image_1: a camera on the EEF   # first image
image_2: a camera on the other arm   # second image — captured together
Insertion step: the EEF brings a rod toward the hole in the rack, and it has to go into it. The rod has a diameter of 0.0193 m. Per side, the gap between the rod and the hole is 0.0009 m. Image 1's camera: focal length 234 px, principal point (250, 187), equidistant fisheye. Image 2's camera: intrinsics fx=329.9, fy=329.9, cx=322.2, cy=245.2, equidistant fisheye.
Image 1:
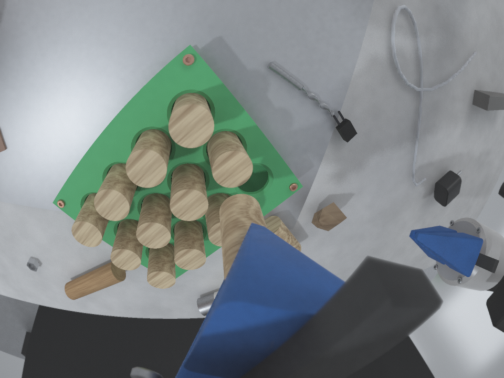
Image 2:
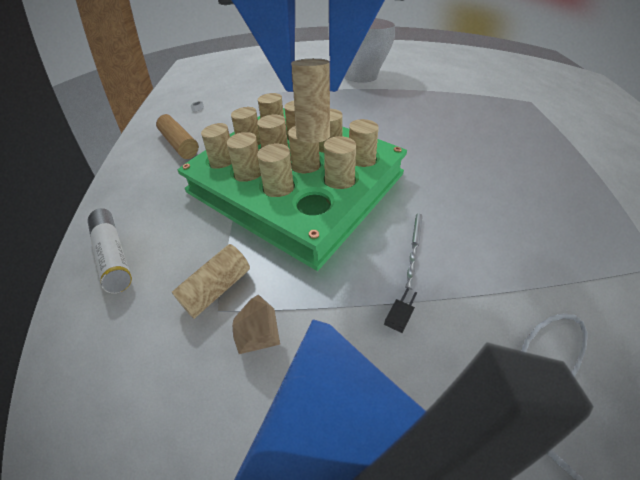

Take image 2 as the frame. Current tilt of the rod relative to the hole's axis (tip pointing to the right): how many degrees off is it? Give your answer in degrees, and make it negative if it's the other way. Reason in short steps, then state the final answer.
Tip at (313, 135)
30 mm back along its center line: (311, 85)
If it were straight, that would be at (310, 87)
The difference has a component of 0.7 px to the right
At about 1.93 px/mm, that's 0.7 / 1.93 = 0.4 mm
Its rear end leans asin(0.4 / 30) = 1° that way, so its tip points to the left
=> -1

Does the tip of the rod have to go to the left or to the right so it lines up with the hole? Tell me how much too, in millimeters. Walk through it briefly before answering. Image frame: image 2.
Tip at (313, 135), hole at (313, 200)
Gap along the axis ≈ 35.2 mm
Pushed straight in, it lands at (315, 182)
Its miss has a component of 3.3 px to the right
Scale that way ≈ 1.62 px/mm
Offset = 3.3 / 1.62 = 2.0 mm
=> 2.0 mm left

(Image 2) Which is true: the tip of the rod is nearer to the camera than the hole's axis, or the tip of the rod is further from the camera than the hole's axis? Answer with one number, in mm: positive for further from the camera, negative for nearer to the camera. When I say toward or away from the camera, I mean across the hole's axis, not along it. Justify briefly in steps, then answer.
Image 2: tip at (313, 135), hole at (313, 200)
Image 1: tip at (240, 211), hole at (254, 181)
Let g be the gap along the axis, d the offset away from image 2's camera, and s the offset to the right in image 2
s ≈ 2.0 mm
In image 2 it looks 37.4 mm out along the axis: 0.74 g + 0.68 d = 37.4
In image 1 it looks 9.5 mm out along the axis: 0.55 g - 0.51 d - 0.66 s = 9.5
Solving: g = 35.2 mm, d = 16.7 mm
=> 16.7

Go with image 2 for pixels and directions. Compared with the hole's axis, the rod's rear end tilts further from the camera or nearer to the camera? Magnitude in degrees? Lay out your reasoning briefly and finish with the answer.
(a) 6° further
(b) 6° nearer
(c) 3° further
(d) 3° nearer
If it were straight, the rod would be seen about 59° from end-on
It's seen about 65° from end-on
Its rear end leans 65 - 59 = 6° further from the camera, so its tip points nearer to the camera
=> a

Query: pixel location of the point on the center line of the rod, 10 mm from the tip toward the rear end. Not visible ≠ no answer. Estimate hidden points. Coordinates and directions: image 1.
(242, 224)

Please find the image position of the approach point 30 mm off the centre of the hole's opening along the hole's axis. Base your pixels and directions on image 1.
(268, 210)

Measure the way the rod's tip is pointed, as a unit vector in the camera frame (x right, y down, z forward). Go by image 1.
[-0.15, -0.49, 0.86]

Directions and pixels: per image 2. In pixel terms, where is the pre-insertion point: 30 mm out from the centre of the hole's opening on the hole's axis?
(310, 159)

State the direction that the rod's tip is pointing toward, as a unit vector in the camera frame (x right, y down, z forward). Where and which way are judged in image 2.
[0.02, 0.71, 0.70]

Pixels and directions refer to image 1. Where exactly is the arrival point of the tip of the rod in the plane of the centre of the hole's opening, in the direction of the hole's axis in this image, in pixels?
(228, 175)

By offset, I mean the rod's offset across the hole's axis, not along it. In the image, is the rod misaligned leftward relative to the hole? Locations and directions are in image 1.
Yes

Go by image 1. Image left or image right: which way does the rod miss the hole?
Image left

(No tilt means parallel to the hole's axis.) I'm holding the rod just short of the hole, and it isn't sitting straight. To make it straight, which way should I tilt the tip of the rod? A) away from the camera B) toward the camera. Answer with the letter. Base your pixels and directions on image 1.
B
